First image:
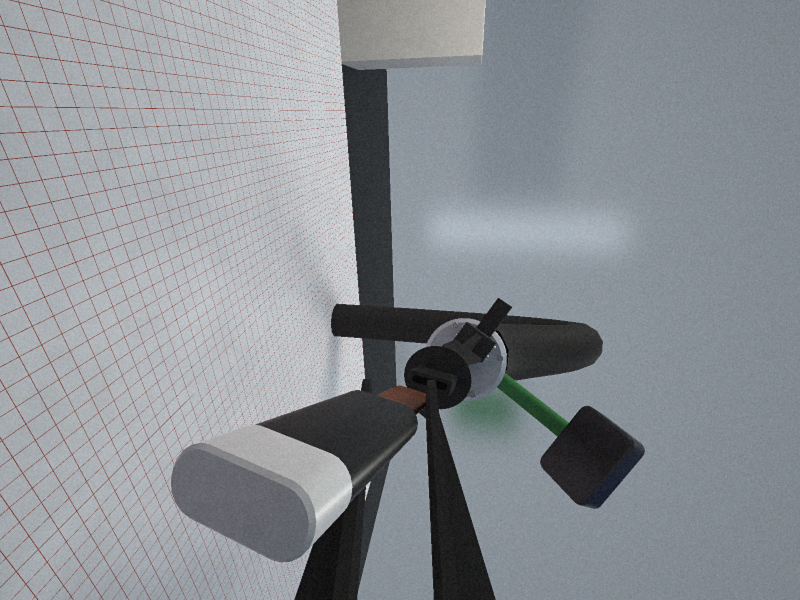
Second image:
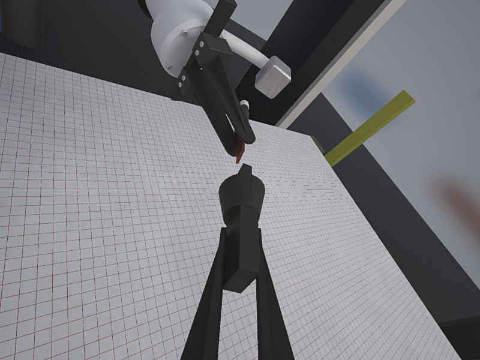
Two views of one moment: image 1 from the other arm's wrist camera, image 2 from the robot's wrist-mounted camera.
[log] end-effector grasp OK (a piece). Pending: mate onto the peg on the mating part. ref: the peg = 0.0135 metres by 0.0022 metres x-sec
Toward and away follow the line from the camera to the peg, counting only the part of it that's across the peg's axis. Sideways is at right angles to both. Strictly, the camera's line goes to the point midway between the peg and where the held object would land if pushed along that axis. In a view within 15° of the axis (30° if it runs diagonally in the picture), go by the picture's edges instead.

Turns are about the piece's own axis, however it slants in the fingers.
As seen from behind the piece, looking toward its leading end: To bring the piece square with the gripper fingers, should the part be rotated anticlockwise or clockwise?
anticlockwise
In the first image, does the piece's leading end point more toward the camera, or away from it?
toward
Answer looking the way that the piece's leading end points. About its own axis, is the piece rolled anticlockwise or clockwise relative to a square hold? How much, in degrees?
clockwise, 23°
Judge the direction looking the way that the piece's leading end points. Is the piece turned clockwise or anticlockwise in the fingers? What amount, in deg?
clockwise, 23°
